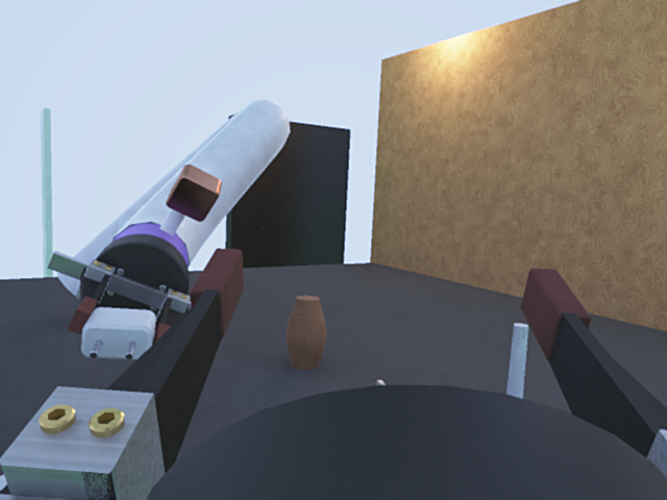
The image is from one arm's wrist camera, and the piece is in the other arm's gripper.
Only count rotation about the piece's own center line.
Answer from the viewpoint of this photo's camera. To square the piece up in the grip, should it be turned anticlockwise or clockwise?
clockwise
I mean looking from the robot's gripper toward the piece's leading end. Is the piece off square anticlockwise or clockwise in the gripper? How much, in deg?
18° clockwise
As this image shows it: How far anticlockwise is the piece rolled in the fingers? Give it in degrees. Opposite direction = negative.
+18
